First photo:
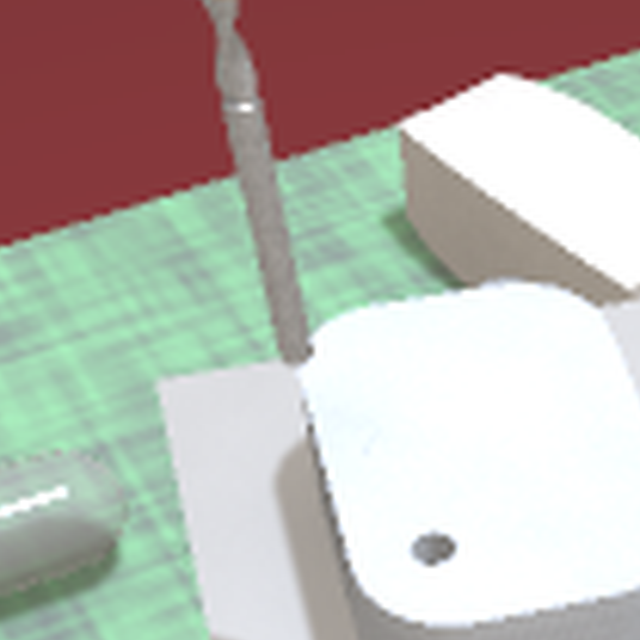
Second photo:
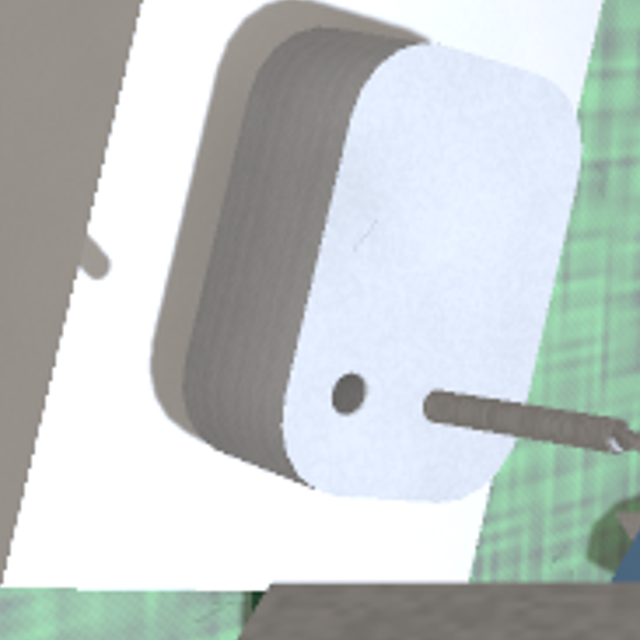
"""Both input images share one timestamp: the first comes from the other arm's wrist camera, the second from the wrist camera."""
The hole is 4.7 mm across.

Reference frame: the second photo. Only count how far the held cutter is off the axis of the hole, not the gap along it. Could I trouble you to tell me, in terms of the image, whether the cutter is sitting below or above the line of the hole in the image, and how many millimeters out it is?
Above, 1.6 mm
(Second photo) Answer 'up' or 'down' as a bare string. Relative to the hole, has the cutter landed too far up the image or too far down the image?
up
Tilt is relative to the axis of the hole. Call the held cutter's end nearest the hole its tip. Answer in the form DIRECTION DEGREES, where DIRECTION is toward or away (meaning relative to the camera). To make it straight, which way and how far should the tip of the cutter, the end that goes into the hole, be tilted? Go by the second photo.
toward 3
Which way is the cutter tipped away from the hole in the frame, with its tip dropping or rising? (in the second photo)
dropping
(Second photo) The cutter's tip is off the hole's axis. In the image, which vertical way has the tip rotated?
Down
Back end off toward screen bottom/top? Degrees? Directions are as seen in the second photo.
Toward screen top, 6°
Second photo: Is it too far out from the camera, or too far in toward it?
Too far in toward the camera, 10.7 mm.
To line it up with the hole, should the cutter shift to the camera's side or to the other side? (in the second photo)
the other side
